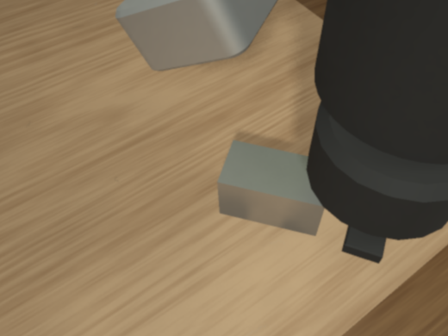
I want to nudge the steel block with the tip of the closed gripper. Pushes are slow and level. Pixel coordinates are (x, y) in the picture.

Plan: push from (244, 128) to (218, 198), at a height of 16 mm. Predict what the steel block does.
It slides, and turns counterclockwise by about 55° (seen from above).
